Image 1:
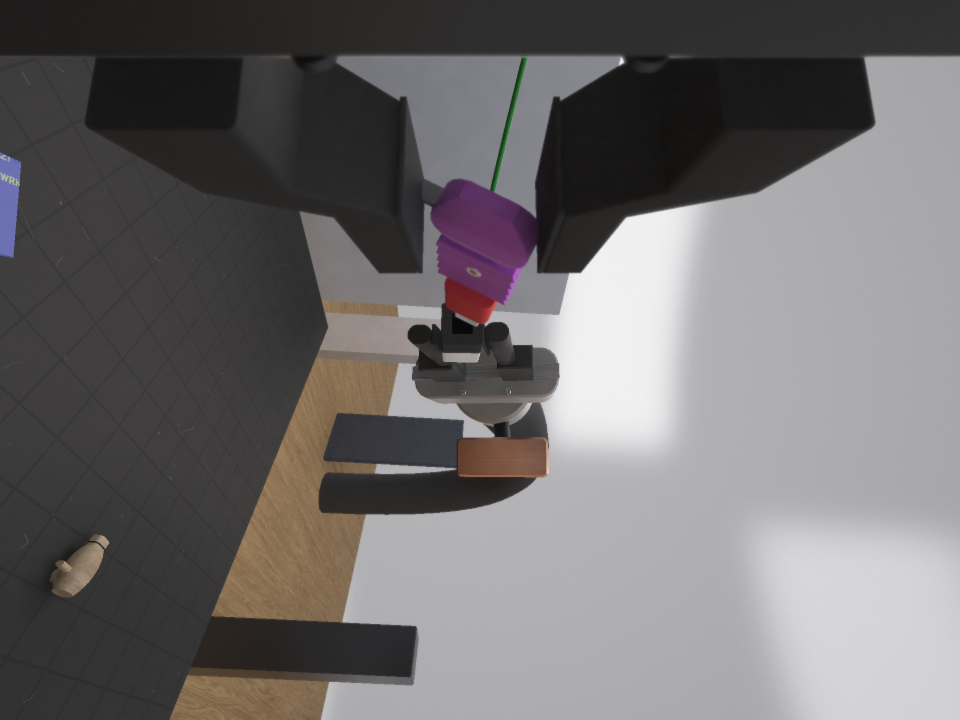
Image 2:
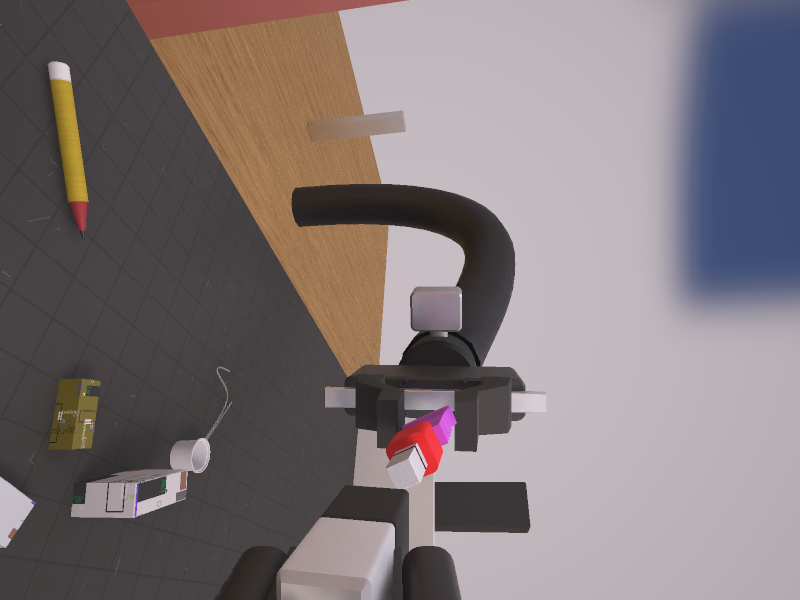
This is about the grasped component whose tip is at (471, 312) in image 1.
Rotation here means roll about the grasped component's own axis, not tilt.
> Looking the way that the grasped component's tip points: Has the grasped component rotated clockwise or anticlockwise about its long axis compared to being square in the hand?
Clockwise

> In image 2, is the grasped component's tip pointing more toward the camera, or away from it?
Toward

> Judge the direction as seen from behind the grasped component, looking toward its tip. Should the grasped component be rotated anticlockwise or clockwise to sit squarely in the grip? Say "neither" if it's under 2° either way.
Anticlockwise

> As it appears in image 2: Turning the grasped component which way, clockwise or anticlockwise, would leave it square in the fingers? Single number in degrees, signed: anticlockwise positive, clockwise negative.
-26
